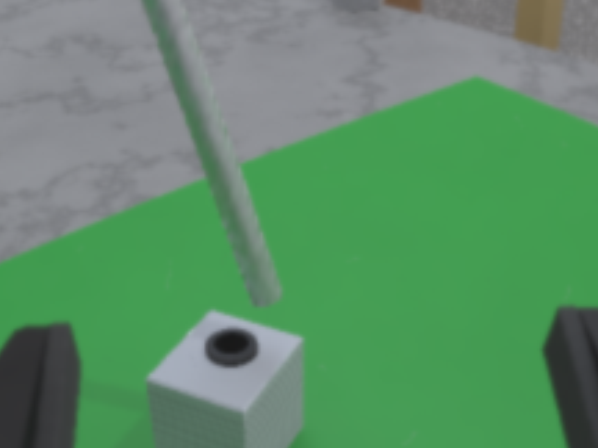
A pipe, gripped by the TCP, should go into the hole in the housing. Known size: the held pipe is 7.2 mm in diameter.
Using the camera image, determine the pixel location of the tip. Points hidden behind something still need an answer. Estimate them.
(267, 297)
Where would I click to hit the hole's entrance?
(231, 343)
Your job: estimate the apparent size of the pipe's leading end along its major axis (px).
33 px
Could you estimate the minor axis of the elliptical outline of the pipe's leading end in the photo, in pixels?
17 px
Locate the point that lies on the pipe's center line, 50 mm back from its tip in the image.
(192, 87)
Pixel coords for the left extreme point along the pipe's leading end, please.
(251, 302)
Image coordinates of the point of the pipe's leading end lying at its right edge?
(282, 293)
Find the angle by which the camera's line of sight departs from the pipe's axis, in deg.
60 degrees
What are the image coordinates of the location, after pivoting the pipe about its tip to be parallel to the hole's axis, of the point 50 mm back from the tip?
(260, 82)
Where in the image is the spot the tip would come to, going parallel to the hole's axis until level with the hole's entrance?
(268, 334)
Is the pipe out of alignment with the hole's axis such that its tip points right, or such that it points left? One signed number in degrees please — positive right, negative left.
15
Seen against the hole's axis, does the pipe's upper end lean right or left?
Left
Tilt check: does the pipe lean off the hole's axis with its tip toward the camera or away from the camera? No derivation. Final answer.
Toward
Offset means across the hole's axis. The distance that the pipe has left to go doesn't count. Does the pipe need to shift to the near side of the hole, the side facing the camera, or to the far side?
near
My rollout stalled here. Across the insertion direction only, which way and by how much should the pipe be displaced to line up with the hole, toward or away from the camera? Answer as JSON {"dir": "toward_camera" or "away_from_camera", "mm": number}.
{"dir": "toward_camera", "mm": 2.7}
